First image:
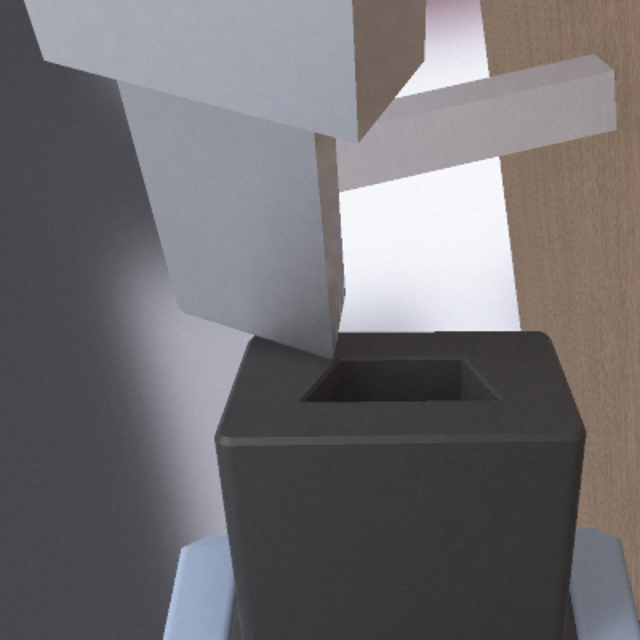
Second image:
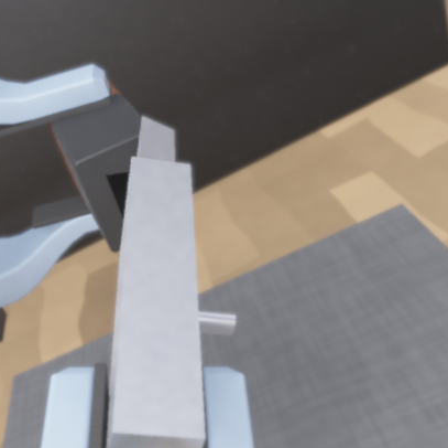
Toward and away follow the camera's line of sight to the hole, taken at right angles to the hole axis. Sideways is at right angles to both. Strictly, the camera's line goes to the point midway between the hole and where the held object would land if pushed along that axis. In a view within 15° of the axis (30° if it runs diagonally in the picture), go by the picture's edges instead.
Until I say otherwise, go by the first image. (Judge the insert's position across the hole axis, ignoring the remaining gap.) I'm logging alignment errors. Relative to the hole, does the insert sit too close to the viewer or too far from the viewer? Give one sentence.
It sits too far from the viewer.
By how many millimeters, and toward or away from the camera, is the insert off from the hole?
8.4 mm away from the camera.
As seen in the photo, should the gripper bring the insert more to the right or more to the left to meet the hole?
It should bring it more to the right.
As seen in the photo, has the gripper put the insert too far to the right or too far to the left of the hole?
It has put it too far to the left.
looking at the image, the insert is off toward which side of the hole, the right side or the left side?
the left side
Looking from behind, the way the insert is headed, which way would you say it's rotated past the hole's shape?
Clockwise.
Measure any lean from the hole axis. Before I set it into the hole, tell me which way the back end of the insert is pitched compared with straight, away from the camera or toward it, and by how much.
Toward the camera by 22°
